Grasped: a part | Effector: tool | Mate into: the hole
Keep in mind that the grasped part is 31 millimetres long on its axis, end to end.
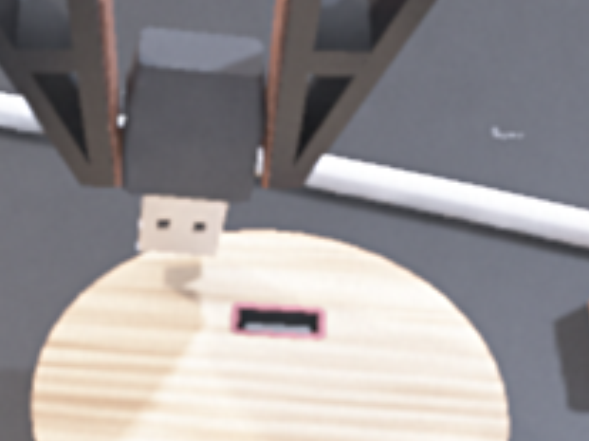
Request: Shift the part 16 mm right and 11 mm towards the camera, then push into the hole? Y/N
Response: No. Tilt the part's rear end 5° left and 2° away from the camera, pivoting on its bottom. Twist it 3° clockwise, as seen from its rear end. Then make that move, and guide it straight in.
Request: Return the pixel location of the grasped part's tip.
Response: [178, 244]
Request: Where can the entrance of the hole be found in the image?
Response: [278, 320]
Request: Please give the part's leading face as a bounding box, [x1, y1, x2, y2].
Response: [138, 230, 217, 258]
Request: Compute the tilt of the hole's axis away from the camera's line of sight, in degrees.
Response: 46
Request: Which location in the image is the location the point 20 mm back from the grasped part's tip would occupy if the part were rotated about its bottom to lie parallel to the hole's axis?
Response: [179, 123]
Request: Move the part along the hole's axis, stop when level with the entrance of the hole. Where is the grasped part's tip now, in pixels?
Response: [177, 261]
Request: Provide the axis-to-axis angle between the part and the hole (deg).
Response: 6
